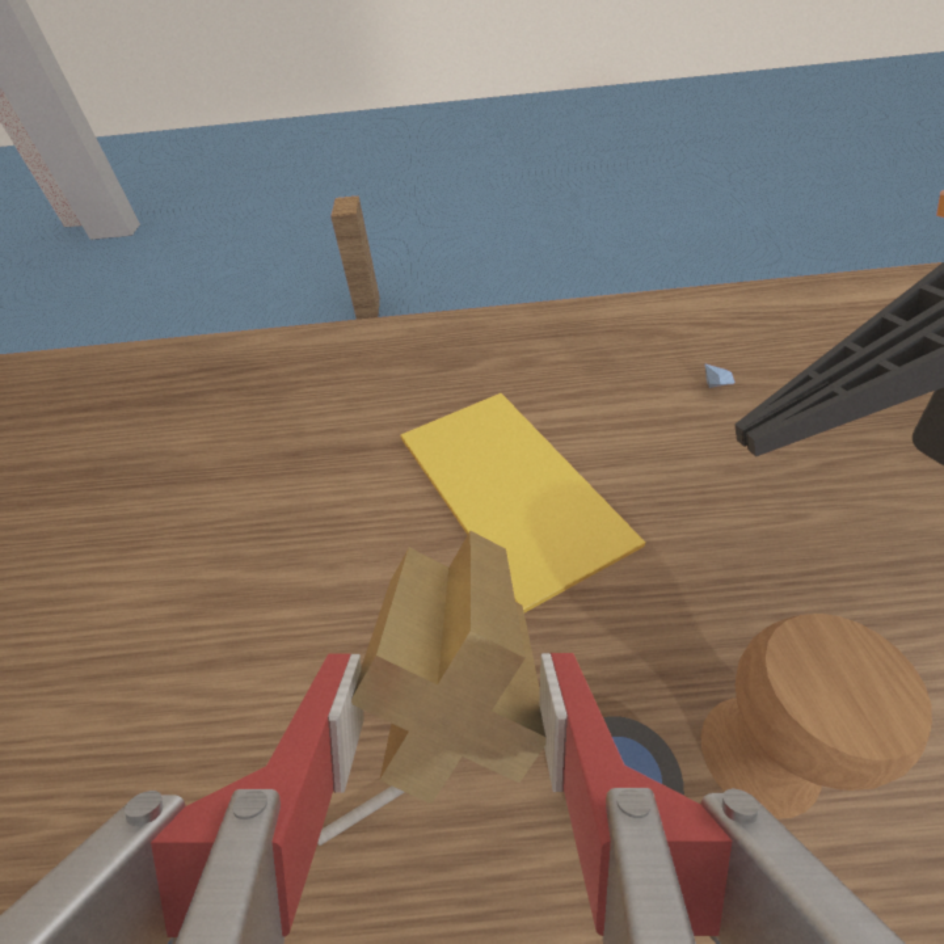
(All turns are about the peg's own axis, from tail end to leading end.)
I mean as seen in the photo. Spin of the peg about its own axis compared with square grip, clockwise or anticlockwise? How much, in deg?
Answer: clockwise, 29°

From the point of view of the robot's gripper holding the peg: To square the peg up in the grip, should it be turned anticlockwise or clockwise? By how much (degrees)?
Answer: anticlockwise, 29°

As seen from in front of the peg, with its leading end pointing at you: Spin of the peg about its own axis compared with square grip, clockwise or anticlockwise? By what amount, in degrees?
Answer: anticlockwise, 29°

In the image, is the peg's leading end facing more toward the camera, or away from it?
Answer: away
